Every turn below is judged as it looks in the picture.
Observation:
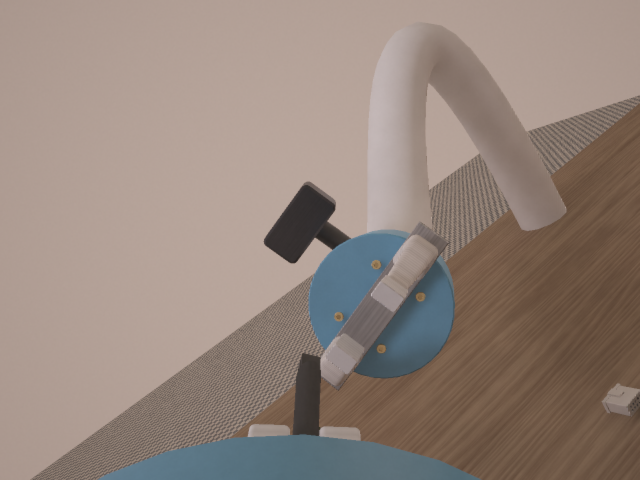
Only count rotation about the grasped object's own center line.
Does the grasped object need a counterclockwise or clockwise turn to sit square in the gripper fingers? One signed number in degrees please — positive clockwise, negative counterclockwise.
-12
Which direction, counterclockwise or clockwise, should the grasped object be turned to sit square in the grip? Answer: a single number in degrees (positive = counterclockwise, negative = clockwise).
12
